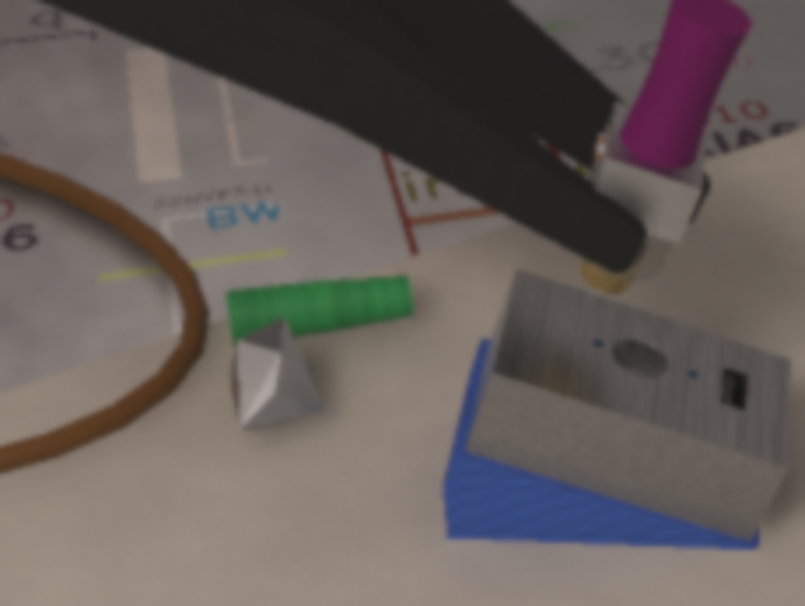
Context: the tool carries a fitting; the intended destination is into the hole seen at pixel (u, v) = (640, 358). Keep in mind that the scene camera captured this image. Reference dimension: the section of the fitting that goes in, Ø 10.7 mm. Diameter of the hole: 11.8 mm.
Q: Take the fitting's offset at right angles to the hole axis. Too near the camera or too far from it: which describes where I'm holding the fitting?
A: Too far from it.
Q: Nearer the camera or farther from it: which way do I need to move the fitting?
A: Nearer the camera.
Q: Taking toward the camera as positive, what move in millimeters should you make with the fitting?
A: 4 mm
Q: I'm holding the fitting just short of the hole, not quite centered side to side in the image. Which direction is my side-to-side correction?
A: Rightward.
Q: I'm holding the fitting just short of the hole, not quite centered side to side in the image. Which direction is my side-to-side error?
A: Leftward.
